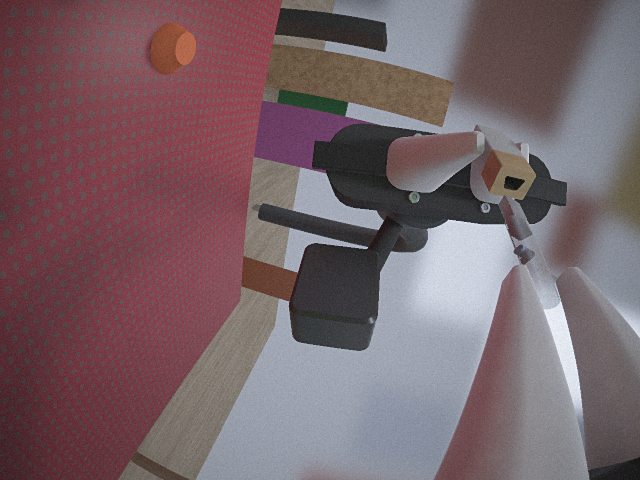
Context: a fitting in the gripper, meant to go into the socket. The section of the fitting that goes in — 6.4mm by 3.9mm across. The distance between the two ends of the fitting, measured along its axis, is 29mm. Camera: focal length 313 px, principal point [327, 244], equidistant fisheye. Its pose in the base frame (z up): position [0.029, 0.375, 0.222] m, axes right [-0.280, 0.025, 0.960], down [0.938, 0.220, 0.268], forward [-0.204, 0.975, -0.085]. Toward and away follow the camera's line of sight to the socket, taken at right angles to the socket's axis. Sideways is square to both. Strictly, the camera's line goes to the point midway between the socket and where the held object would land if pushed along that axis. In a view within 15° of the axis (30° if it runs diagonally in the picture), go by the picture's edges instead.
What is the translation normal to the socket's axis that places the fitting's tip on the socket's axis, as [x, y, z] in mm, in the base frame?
[-1.4, -0.7, 4.4]
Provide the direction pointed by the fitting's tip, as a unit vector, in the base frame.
[-0.86, 0.46, -0.20]
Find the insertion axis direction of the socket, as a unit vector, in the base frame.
[-0.86, 0.48, -0.18]
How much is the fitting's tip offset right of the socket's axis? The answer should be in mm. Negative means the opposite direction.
-4
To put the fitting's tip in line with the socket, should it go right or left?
Right
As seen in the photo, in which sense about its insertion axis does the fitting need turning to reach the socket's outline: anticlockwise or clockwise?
anticlockwise
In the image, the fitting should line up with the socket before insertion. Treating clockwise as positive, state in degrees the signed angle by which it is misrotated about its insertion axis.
+20°
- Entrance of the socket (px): [513, 183]
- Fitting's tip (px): [507, 203]
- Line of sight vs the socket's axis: 44°
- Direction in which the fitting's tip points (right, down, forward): [0.06, -0.76, 0.65]
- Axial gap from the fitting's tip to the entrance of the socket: 8 mm
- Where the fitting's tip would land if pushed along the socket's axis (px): [498, 184]
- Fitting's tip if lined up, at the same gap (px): [523, 202]
